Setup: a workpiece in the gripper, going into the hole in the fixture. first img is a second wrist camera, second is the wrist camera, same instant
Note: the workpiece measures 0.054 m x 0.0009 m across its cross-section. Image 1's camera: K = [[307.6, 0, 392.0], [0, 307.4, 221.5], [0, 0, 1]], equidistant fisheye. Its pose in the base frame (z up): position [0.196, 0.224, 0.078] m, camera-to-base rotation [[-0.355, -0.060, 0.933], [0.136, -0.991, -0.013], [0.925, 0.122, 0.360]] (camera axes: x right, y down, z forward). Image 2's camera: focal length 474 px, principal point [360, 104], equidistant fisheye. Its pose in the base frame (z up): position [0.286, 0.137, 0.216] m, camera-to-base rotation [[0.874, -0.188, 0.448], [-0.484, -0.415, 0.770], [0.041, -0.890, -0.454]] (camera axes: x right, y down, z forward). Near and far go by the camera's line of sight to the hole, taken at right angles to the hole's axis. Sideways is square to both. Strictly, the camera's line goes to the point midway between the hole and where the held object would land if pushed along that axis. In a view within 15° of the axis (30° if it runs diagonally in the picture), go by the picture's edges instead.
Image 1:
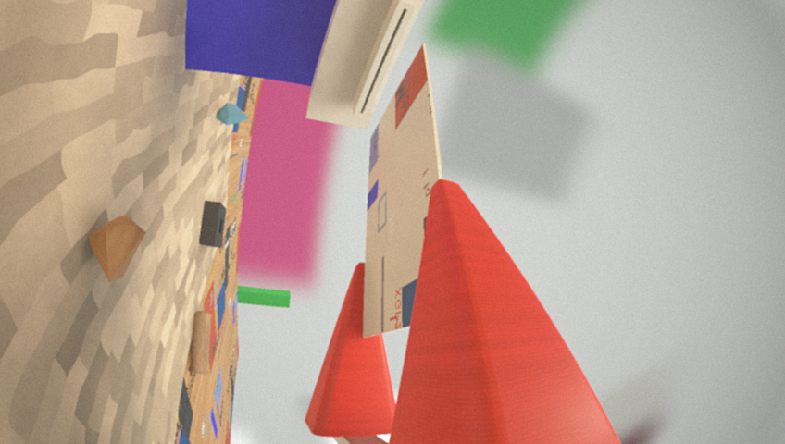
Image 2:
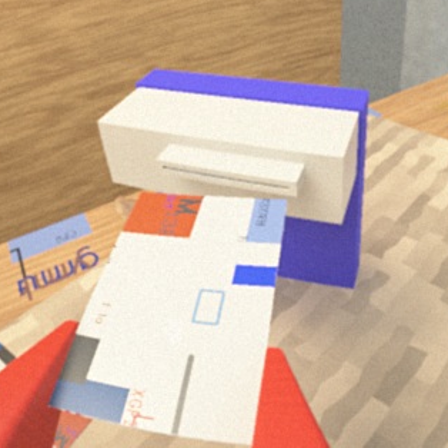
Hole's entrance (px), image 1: [380, 64]
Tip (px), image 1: [393, 96]
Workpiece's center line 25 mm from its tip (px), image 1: [394, 143]
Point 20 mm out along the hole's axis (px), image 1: [385, 87]
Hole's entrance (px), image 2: [222, 178]
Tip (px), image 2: [211, 197]
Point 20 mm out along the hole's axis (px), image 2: [201, 209]
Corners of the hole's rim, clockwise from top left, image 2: [165, 166], [286, 186], [286, 189], [165, 169]
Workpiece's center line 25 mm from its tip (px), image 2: [194, 248]
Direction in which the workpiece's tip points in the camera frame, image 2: [-0.02, -0.50, 0.87]
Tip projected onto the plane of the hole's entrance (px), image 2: [230, 168]
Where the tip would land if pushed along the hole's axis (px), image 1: [389, 75]

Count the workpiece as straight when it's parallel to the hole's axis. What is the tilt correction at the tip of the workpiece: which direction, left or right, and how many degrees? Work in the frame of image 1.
Left, 8°

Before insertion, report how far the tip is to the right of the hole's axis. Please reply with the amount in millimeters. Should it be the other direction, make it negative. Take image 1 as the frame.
+2

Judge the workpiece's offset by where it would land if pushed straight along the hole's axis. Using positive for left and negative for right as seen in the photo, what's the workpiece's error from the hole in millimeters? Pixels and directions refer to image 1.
-2 mm

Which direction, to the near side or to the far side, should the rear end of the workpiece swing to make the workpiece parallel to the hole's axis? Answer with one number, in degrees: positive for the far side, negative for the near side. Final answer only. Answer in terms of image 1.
-8

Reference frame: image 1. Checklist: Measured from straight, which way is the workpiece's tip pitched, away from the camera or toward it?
The tip is pitched 8° toward the camera.

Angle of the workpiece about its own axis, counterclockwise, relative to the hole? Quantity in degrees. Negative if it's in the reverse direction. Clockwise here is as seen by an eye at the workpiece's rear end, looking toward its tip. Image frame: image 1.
0

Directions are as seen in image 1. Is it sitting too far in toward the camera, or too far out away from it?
Too far out away from it

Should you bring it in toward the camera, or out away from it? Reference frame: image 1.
In toward the camera
